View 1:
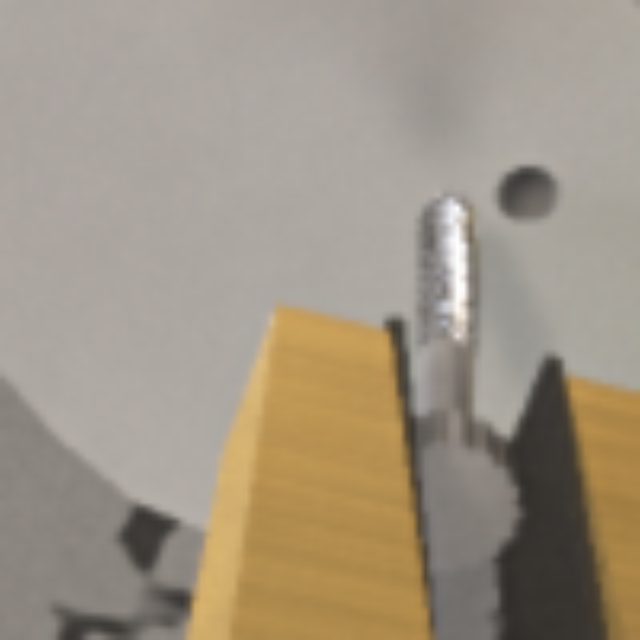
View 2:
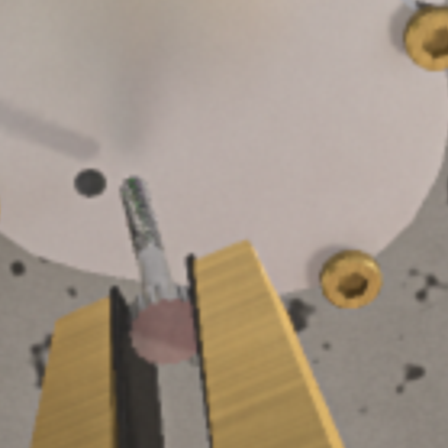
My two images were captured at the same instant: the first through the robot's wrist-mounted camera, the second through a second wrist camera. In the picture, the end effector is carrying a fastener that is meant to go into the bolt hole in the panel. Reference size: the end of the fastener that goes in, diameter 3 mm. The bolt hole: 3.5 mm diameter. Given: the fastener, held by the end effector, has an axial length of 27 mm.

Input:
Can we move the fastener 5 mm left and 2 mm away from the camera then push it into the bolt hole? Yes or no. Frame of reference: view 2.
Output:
No. Swing the fastener's rear end 4 degrees left, pivoting on its tip. Then make that move, and guide it straight in.
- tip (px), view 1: (449, 216)
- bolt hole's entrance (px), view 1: (528, 194)
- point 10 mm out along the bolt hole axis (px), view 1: (544, 293)
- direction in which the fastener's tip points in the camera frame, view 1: [0.03, -0.48, 0.88]
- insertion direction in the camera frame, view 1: [-0.05, -0.50, 0.87]
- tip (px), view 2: (133, 187)
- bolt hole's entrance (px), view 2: (90, 183)
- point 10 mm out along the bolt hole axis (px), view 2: (92, 233)
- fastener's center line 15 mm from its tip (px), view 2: (152, 262)
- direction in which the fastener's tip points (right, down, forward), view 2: [-0.12, -0.47, 0.87]
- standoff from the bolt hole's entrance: 5 mm
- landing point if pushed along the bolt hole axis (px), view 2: (131, 165)
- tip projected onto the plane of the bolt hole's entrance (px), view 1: (443, 171)

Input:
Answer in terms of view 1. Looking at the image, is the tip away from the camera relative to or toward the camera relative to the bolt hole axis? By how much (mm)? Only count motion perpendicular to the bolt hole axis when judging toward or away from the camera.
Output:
2 mm toward

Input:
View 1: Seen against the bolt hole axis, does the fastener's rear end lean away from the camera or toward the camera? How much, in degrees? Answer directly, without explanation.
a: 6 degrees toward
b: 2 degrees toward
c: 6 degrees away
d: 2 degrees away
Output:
b
